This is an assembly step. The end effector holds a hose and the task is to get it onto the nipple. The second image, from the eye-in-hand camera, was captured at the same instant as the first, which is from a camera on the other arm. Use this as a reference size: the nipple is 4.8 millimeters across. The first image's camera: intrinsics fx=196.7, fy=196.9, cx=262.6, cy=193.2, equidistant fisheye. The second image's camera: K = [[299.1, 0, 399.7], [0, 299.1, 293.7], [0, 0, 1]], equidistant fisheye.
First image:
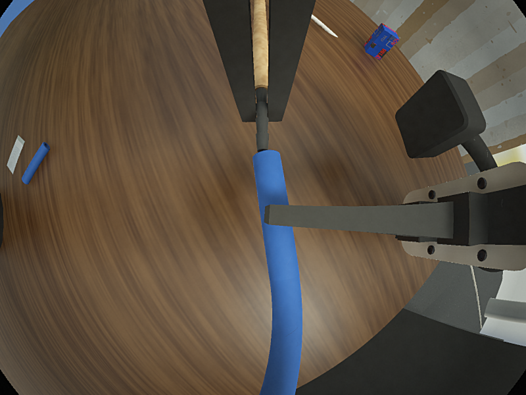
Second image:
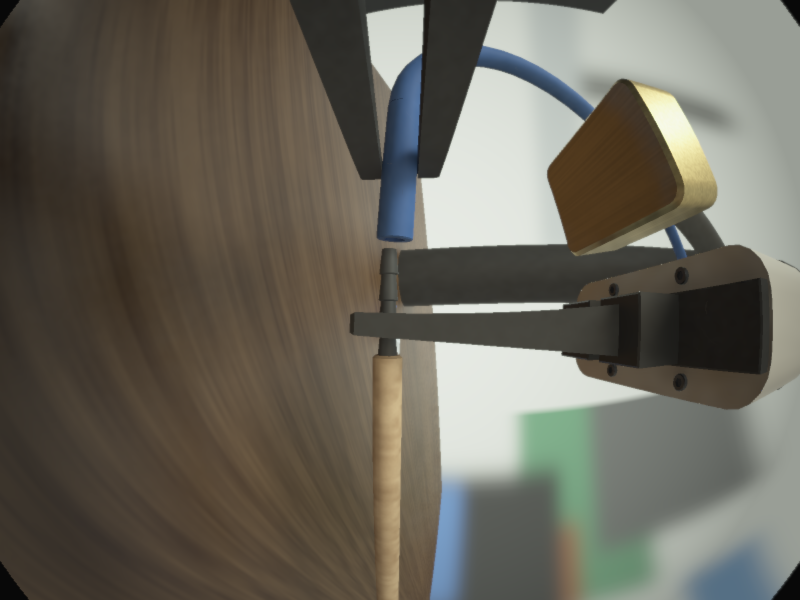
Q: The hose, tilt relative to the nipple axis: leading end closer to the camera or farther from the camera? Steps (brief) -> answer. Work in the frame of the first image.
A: If it were straight, the hose would be seen about 69° from end-on
It's seen about 66° from end-on
Its tail end leans 69 - 66 = 3° closer to the camera, so its leading end points farther from the camera
Answer: farther
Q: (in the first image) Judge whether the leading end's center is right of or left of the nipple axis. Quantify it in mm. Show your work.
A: Leading end at (266, 155), nipple at (262, 150)
Gap along the axis ≈ 2.3 mm
Pushed straight on, it lands at (265, 149)
Its miss has a component of 3.4 px right
Scale that way ≈ 2.92 px/mm
Offset = 3.4 / 2.92 = 1.2 mm
Answer: right, 1.2 mm
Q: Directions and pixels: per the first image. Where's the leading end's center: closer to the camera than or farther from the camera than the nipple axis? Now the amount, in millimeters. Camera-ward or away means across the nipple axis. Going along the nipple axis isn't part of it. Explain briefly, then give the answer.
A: The first image: leading end at (266, 155), nipple at (262, 150)
The second image: leading end at (394, 239), nipple at (389, 249)
Let g be the gap along the axis, d the offset away from the first image's camera, and s the offset to the right in the first image
s ≈ 1.1 mm
In the first image it looks 1.6 mm out along the axis: 0.92 g + 0.39 d = 1.6
In the second image it looks 1.3 mm across the axis (right is positive): -1.0 d - 0.05 s = 1.3
Solving: g = 2.3 mm, d = -1.4 mm
Answer: closer, 1.4 mm
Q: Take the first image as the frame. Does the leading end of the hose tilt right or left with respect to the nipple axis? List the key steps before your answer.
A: Leading end at (266, 155)
30 mm back along its center line: (280, 246)
If it were straight, that would be at (268, 247)
The difference has a component of 11.8 px right
At about 3.24 px/mm, that's 11.8 / 3.24 = 3.6 mm
Its tail end leans asin(3.6 / 30) = 7° that way, so its leading end points left
Answer: left
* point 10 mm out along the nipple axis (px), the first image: (263, 178)
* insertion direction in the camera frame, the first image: [-0.02, -0.98, 0.18]
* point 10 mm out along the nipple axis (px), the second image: (390, 213)
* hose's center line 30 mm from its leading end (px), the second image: (401, 135)
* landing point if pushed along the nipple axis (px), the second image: (394, 248)
